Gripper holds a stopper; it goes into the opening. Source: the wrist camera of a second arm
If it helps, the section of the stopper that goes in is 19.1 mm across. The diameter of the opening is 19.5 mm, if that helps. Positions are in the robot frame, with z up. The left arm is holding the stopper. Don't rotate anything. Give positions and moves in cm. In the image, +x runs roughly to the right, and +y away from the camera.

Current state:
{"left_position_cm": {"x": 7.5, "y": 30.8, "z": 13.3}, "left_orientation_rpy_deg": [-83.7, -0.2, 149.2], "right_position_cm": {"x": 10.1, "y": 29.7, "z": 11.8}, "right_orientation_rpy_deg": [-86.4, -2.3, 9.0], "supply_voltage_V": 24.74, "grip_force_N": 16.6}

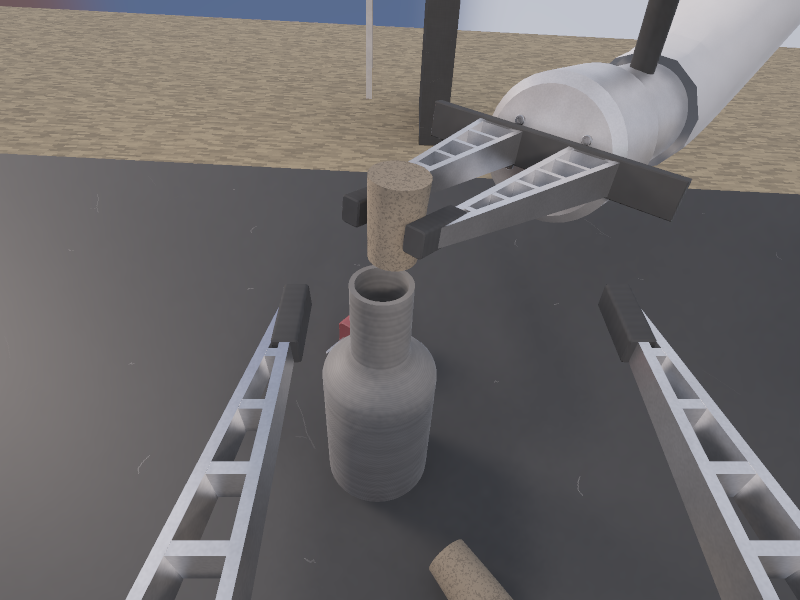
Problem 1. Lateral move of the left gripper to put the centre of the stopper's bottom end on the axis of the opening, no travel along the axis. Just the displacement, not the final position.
{"x": -0.3, "y": -0.4, "z": 0.0}
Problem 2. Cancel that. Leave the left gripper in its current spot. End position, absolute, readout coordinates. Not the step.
{"x": 7.5, "y": 30.8, "z": 13.3}
